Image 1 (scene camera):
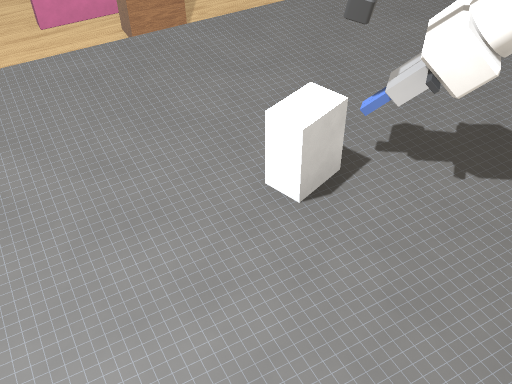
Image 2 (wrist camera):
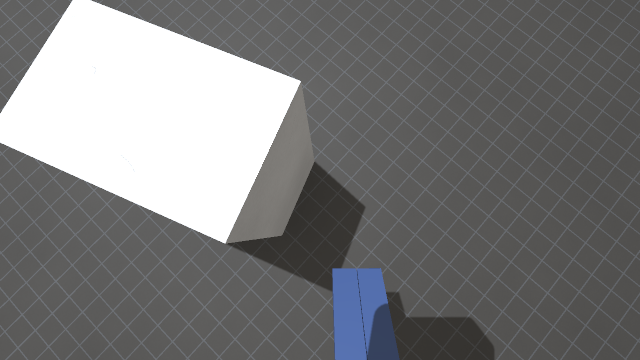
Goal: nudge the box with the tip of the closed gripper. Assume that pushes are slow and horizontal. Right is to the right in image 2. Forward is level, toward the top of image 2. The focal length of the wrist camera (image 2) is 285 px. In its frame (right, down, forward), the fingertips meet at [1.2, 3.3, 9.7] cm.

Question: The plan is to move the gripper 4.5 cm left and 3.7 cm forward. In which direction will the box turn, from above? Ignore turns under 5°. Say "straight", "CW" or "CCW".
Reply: straight

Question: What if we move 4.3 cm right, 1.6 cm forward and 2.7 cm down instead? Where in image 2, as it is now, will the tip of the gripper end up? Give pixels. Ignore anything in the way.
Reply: [447, 230]

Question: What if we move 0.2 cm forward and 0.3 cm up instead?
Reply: [356, 273]
